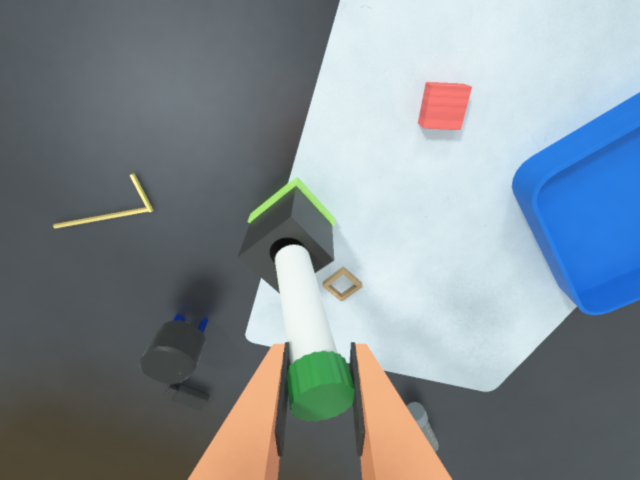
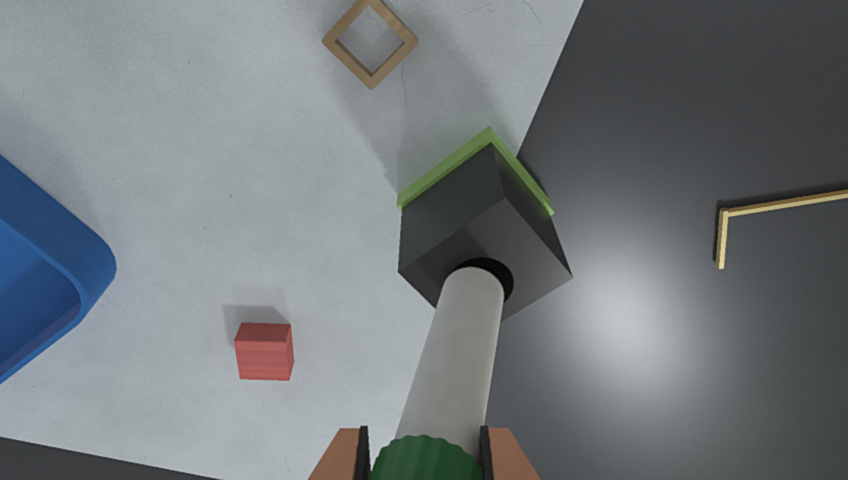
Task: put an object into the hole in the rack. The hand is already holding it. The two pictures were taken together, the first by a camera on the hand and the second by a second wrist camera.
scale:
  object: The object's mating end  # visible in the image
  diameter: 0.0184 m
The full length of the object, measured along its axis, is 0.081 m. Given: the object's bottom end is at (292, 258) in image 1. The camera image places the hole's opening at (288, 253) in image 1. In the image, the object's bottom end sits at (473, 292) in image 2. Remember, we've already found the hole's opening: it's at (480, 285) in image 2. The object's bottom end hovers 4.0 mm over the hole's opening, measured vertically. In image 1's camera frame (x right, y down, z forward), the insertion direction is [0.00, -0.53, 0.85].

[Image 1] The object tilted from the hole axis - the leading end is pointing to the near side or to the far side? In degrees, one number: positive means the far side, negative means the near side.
-1
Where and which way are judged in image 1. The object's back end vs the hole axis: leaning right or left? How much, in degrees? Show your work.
Leading end at (292, 258)
50 mm back along its center line: (308, 330)
If it were straight, that would be at (283, 328)
The difference has a component of 25.0 px right
At about 2.43 px/mm, that's 25.0 / 2.43 = 10.3 mm
Its back end leans asin(10.3 / 50) = 12° that way, so its leading end points left
Answer: right, 12 degrees
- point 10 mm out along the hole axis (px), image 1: (286, 264)
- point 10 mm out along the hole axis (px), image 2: (483, 305)
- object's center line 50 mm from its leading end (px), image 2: (445, 409)
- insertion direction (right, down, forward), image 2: [0.00, -0.52, 0.85]
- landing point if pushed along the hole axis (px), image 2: (472, 284)
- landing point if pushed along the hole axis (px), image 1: (292, 253)
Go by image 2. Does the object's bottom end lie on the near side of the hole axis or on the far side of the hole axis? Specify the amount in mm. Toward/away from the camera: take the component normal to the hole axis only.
near side, 0.7 mm
